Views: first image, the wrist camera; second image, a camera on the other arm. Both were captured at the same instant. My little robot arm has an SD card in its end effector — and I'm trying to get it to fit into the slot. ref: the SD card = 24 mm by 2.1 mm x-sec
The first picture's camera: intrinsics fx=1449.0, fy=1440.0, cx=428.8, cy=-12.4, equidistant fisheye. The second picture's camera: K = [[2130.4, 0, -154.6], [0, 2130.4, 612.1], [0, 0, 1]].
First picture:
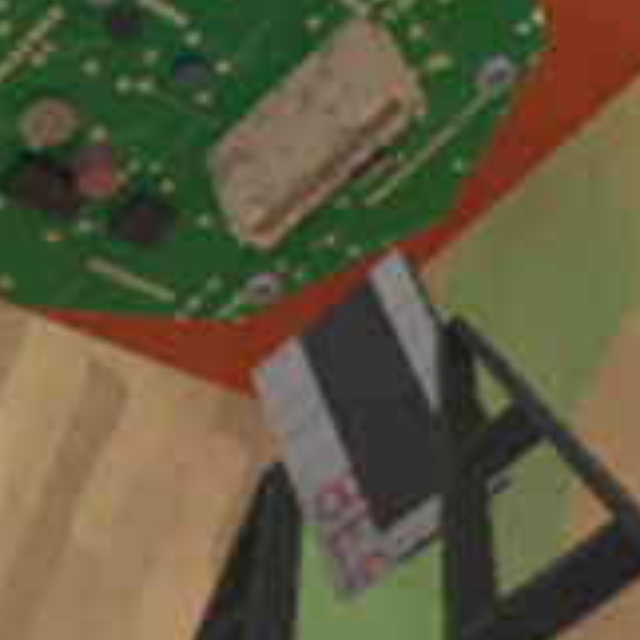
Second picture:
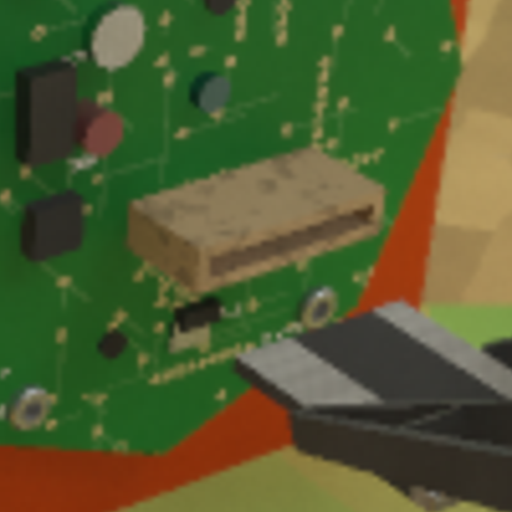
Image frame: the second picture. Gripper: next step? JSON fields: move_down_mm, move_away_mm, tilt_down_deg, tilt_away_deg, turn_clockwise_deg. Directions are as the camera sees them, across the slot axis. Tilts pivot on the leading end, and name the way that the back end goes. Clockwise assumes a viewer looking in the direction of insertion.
{"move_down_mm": -7.3, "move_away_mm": 5.4, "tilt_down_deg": 0, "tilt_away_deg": -1, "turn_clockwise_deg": -1}
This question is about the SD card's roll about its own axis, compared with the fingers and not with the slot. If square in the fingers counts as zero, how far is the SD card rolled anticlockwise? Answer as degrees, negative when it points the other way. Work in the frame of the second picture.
0
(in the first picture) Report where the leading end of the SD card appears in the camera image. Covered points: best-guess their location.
(327, 314)
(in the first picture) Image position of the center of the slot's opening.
(327, 169)
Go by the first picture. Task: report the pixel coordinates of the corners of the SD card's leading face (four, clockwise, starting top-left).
(250, 372), (396, 247), (407, 253), (262, 377)
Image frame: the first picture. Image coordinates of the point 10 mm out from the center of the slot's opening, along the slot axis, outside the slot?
(353, 227)
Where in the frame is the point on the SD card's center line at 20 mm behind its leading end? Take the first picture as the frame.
(386, 451)
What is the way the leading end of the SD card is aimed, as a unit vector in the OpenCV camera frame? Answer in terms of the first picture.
[-0.36, -0.59, 0.72]
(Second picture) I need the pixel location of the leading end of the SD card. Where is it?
(316, 334)
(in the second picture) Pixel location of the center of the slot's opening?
(292, 241)
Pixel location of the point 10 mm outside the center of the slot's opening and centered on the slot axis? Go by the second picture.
(348, 276)
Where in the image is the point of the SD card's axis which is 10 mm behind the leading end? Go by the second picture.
(377, 375)
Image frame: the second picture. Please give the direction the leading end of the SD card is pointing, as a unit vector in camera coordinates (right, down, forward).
[-0.51, -0.53, 0.68]
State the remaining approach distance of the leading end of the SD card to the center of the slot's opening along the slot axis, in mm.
15.5 mm
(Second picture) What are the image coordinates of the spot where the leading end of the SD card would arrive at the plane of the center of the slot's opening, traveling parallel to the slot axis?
(231, 277)
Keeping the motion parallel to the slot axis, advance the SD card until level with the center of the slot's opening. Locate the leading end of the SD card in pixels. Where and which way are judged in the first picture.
(289, 221)
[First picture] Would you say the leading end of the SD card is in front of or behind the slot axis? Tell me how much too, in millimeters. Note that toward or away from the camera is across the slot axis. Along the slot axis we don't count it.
behind, 6.3 mm
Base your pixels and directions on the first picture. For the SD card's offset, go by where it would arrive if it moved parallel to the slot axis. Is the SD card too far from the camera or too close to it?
Too far from the camera, by 6.3 mm.
